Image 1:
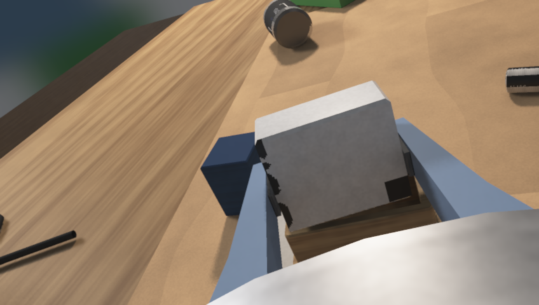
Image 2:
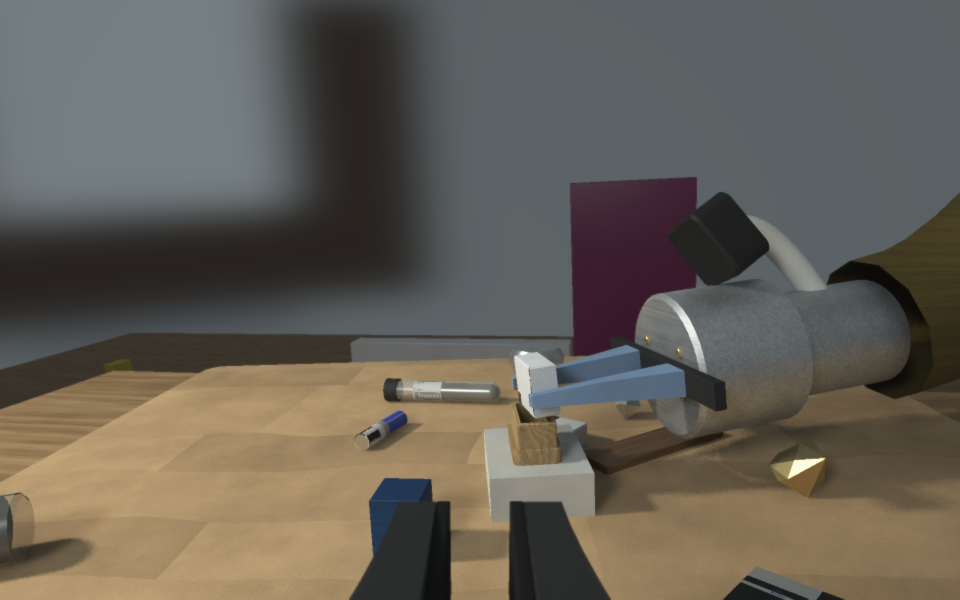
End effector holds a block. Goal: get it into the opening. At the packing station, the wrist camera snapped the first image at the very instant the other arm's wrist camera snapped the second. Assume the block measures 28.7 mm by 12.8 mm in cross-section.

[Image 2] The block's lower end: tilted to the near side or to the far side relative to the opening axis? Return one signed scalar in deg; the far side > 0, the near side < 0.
0

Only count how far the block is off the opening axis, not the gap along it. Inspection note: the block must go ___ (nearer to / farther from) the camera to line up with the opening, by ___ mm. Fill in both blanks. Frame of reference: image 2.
Farther from, 1 mm

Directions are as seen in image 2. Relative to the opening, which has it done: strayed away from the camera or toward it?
toward

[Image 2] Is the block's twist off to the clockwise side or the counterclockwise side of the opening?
counterclockwise

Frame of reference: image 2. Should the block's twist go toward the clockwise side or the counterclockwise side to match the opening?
clockwise

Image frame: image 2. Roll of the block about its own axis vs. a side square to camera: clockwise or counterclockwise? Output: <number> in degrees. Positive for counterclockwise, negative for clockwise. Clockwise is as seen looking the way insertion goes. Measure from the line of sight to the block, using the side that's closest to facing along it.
14

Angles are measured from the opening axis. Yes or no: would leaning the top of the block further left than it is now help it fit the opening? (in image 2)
no

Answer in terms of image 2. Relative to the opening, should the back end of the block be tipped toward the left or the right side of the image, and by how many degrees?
Toward the right side, 4 degrees

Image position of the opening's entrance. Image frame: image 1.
[353, 196]

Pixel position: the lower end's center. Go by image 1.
[345, 200]

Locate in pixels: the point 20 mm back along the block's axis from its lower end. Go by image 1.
[322, 129]

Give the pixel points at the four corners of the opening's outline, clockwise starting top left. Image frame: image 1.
[296, 190], [411, 165], [421, 203], [293, 229]

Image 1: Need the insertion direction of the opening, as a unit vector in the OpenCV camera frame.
[0.35, 0.79, 0.51]

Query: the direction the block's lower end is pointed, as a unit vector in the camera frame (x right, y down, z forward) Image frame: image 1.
[0.32, 0.83, 0.45]

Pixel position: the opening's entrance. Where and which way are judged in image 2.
[532, 411]

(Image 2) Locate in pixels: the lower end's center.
[539, 408]

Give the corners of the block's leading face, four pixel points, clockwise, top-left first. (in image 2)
[521, 403], [542, 399], [558, 414], [536, 419]

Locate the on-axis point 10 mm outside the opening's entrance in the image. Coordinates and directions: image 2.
[531, 392]

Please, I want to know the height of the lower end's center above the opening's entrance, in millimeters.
2 mm

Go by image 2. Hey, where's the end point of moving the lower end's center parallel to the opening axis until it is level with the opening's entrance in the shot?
[539, 412]

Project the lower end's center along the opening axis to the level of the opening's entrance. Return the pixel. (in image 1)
[347, 206]

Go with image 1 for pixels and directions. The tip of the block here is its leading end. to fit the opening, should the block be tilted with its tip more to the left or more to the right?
right

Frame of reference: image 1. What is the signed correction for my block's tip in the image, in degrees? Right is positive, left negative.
2°
